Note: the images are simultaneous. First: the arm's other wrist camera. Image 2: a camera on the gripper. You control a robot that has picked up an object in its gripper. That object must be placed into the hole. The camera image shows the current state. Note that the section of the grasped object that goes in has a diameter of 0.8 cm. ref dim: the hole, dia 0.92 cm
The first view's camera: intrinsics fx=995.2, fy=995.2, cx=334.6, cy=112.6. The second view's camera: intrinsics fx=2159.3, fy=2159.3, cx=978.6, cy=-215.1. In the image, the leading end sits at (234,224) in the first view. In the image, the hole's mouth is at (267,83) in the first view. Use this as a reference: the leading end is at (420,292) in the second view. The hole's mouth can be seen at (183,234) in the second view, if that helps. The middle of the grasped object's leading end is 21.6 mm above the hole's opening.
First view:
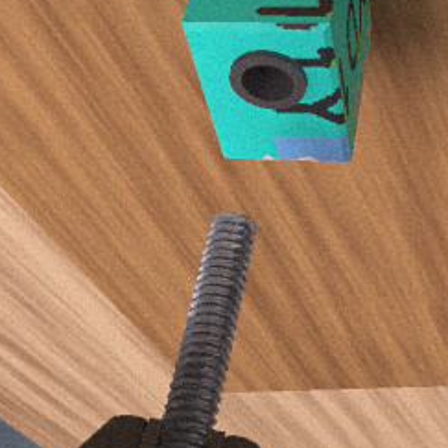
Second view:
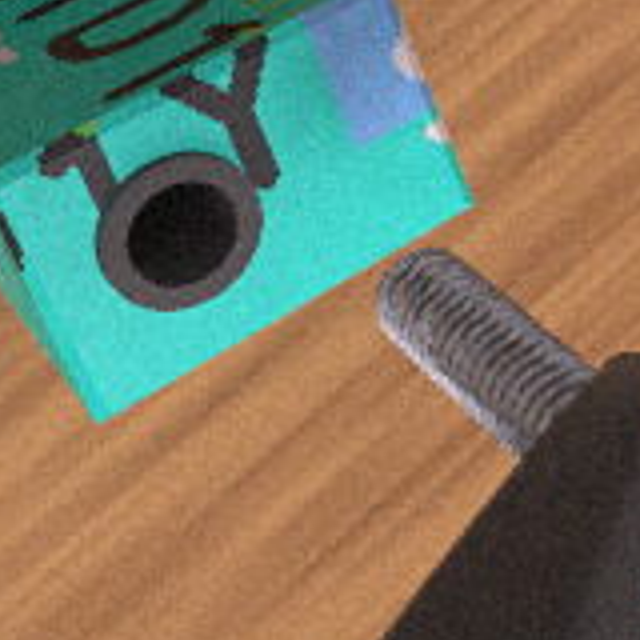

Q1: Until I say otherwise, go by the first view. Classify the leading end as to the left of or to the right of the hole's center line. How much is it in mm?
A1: 0.0 mm
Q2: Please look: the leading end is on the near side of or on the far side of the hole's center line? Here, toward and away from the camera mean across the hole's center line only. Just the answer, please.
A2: far side
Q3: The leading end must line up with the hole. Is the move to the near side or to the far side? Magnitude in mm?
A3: near side, 11.4 mm
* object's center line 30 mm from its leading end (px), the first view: (195,394)
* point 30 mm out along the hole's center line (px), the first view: (233,230)
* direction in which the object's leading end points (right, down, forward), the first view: [0.13, -0.76, 0.64]
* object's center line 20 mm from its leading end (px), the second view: (534,393)
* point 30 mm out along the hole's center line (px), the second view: (317,375)
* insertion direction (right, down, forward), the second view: [-0.61, -0.18, 0.77]
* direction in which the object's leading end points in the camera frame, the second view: [-0.61, -0.18, 0.77]
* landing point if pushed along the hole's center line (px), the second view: (317,202)
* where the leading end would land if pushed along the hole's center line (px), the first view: (258,124)
